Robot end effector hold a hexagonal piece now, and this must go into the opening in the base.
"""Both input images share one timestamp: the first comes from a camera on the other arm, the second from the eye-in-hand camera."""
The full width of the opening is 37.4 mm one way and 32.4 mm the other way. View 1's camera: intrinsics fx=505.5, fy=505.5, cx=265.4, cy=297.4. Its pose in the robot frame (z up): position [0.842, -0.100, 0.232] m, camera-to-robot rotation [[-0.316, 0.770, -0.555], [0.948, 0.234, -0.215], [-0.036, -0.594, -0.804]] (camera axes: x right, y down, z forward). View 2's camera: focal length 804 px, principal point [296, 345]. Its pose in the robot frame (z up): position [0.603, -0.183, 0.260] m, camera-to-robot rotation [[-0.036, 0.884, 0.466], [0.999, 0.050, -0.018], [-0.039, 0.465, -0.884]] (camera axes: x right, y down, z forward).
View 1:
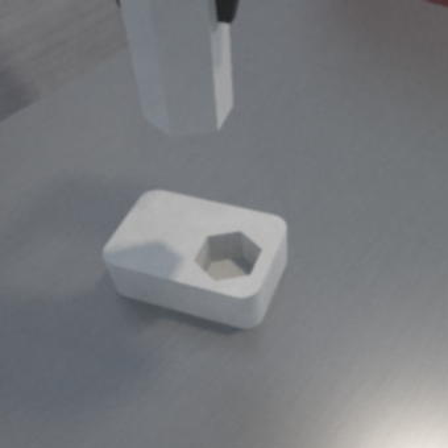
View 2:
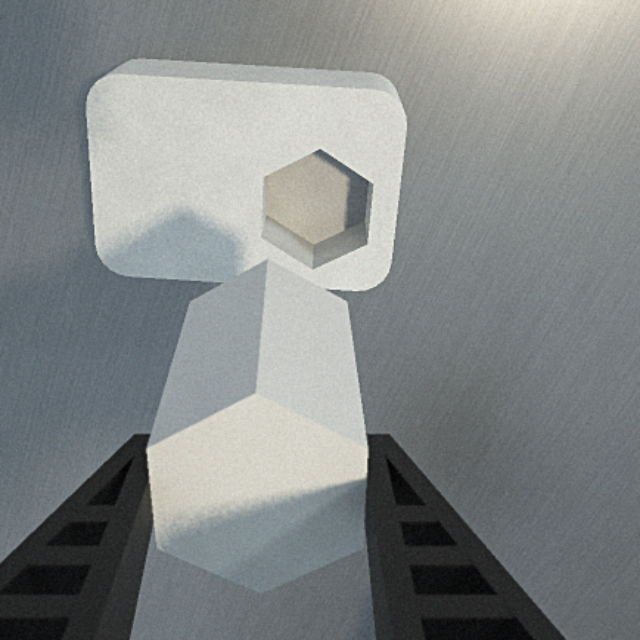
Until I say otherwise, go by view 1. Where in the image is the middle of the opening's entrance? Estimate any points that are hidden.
[228, 255]

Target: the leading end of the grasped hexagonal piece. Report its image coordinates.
[189, 111]

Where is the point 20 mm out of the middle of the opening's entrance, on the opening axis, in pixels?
[224, 228]

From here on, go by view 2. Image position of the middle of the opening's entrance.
[316, 211]

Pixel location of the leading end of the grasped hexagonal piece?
[269, 342]

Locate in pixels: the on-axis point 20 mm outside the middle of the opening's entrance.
[315, 234]

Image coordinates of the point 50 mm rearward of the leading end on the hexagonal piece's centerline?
[259, 491]

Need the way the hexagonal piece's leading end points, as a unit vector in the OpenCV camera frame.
[0.00, -0.45, 0.89]

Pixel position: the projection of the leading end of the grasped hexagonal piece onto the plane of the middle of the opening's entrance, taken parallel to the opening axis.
[288, 210]

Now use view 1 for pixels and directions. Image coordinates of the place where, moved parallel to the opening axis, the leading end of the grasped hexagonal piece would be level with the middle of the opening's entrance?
[213, 251]

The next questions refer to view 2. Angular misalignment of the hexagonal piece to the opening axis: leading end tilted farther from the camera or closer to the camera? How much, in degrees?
Farther, 1.3°

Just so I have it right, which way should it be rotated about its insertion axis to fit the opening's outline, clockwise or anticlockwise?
Clockwise

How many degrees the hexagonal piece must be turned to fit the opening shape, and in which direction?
3.0° clockwise

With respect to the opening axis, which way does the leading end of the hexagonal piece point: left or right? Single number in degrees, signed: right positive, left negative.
-2.1

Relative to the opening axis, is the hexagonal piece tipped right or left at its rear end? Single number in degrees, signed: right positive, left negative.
+2.1
